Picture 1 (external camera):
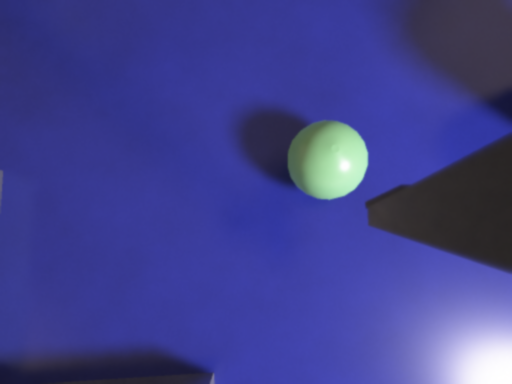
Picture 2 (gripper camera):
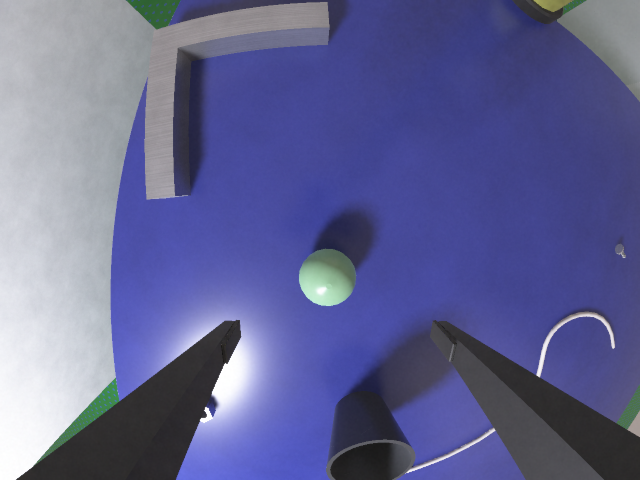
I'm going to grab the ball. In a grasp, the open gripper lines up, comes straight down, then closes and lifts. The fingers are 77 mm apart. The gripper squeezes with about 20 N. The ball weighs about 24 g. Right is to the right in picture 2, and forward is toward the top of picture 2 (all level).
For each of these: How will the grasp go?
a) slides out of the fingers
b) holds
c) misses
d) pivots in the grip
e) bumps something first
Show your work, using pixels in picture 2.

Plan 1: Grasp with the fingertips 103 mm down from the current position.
Open fingertips: [275, 265] and [378, 266]
Their height above the table: 24 mm
Way in: clear.
The fingers overlap it by 18 mm from their tips.
Width at the pads: 39 mm
Once gripped, the pads press on it about 20° from head-on.
Weight: about 24 g
Center of mass: [327, 277], 9 mm horizontally from the middle of where it's gripped
The pads can hold that.
Answer: b
